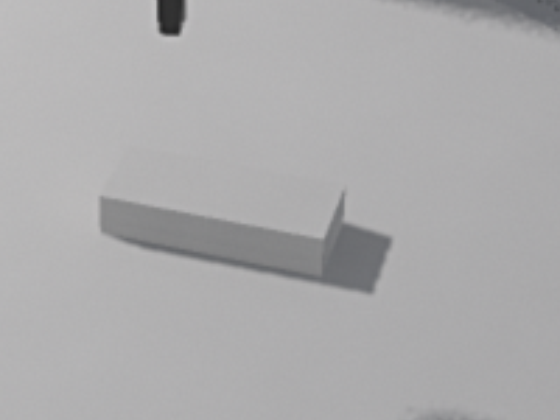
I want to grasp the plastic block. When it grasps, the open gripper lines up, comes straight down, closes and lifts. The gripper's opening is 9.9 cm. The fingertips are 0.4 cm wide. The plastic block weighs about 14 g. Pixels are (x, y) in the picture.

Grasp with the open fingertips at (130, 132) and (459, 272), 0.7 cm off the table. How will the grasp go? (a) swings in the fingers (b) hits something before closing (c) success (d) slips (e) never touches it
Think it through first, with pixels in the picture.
Way in: clear.
The fingers overlap it by 0.5 cm from their tips.
They meet a corner or a slope.
That's too steep for friction to hold.
Answer: d
